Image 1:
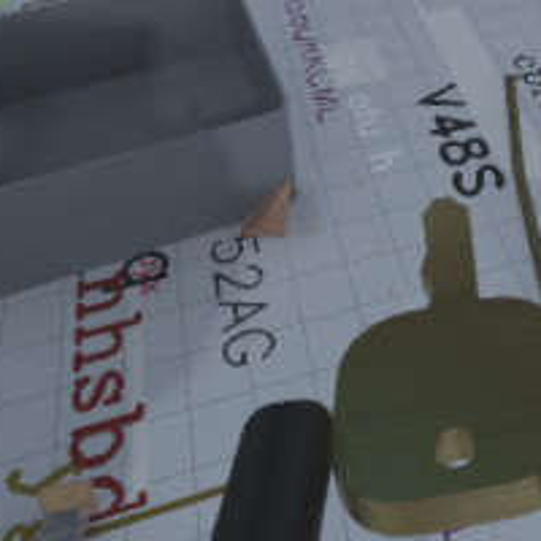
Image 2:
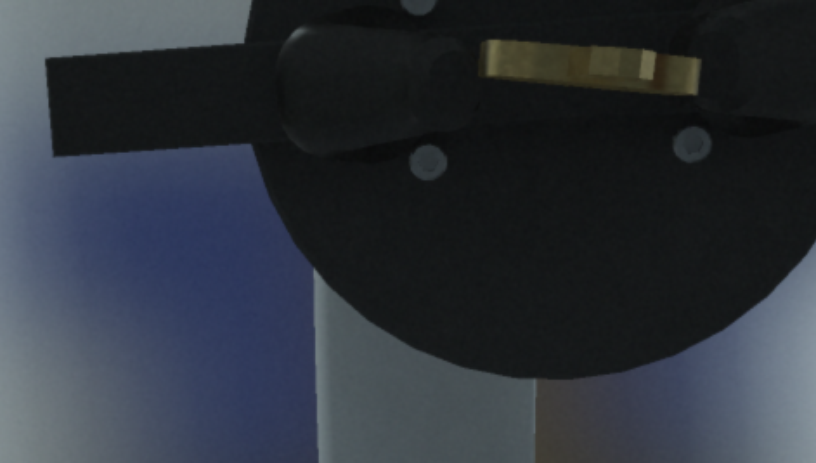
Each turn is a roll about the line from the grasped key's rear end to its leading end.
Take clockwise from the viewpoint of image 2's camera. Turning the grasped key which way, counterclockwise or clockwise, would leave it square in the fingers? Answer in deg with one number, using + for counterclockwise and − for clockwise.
9
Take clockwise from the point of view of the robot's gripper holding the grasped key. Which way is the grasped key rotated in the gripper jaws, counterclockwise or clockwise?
counterclockwise
